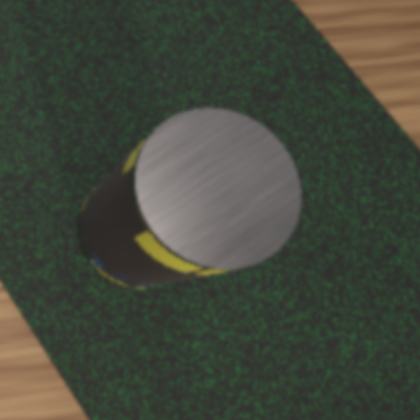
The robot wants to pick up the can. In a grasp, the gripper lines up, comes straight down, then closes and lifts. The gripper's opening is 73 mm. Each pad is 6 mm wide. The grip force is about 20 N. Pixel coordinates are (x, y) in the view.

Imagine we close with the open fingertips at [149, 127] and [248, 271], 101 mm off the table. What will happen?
It's held firmly, and lifts cleanly.
